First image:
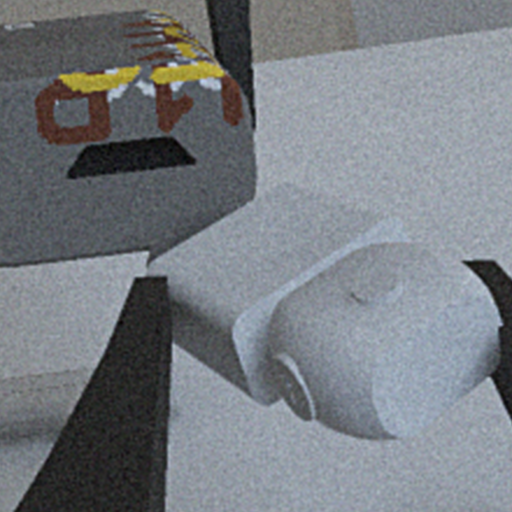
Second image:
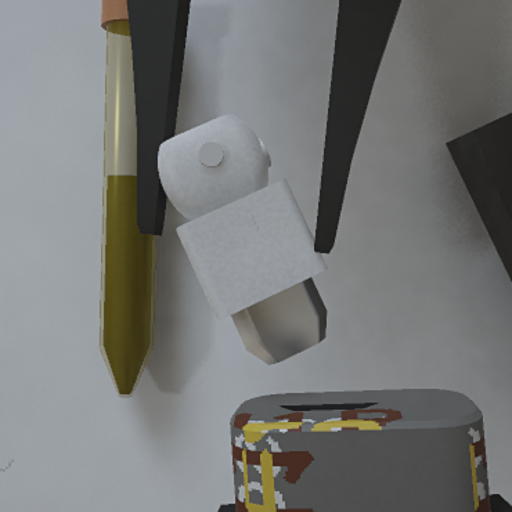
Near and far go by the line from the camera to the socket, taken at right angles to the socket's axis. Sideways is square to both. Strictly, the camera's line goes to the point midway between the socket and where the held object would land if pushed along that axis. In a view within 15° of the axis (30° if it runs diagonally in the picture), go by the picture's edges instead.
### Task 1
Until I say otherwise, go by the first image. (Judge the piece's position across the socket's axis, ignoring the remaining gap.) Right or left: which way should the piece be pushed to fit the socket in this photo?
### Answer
It should be pushed to the left.
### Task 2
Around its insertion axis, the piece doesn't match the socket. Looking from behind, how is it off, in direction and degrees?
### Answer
Counter-clockwise by 14.7°
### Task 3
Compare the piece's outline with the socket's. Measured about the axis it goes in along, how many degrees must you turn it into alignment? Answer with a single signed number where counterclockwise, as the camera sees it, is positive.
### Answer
-14.7 degrees
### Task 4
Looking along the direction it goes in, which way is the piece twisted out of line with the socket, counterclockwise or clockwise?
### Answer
It's twisted 14.7° counterclockwise out of line.
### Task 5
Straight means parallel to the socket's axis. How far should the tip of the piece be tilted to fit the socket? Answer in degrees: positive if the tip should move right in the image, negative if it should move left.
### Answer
+20.5°
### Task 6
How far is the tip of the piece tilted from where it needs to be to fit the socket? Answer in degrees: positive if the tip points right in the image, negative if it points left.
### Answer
-20.5°
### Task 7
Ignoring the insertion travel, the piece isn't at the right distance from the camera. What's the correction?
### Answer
Bring it closer to the camera.
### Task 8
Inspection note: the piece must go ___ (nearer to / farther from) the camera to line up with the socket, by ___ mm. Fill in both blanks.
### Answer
Nearer to, 8.4 mm
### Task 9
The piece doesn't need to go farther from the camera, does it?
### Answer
No, it doesn't.
